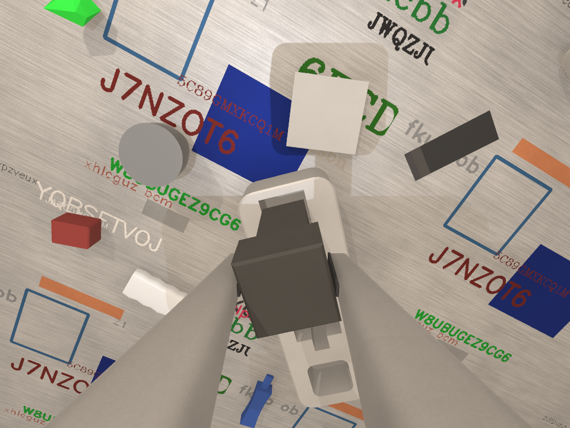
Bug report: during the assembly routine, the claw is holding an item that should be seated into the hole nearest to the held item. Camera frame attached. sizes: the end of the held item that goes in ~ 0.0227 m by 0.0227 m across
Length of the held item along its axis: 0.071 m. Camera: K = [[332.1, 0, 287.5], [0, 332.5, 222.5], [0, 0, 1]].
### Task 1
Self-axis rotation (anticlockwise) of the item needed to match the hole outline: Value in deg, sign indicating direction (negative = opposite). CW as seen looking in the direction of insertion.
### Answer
0
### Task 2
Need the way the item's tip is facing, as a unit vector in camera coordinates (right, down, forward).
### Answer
[0.00, -0.35, 0.94]
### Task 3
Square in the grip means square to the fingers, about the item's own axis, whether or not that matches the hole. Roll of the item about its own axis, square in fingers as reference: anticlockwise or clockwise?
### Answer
anticlockwise
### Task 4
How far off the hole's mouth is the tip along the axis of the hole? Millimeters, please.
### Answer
6.2 mm
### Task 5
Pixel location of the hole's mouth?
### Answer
(286, 216)
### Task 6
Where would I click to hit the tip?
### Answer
(288, 223)
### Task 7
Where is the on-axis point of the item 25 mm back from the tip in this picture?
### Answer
(288, 241)
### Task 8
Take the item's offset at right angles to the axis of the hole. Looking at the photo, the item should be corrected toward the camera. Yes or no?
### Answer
Yes
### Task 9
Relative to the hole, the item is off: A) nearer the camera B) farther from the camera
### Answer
B
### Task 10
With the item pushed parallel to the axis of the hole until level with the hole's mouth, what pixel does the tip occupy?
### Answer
(288, 219)
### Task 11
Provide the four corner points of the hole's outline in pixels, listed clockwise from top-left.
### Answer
(258, 200), (303, 189), (314, 232), (270, 242)
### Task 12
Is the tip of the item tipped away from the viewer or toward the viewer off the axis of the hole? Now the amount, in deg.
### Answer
0°
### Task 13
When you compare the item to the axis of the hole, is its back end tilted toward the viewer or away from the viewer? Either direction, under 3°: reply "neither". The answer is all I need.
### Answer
neither
